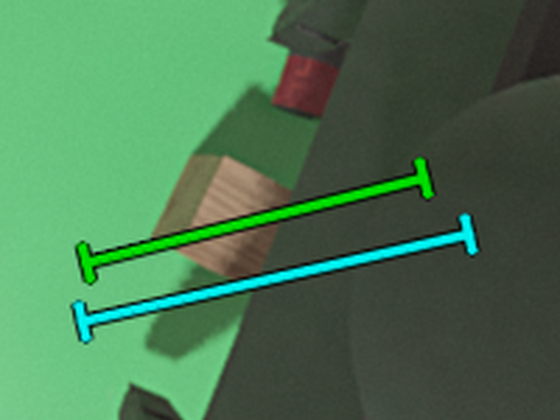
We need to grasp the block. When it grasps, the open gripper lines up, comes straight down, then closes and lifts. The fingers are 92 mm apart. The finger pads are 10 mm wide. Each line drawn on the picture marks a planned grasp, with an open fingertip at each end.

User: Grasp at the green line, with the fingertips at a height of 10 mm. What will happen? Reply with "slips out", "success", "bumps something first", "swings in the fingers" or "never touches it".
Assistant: success
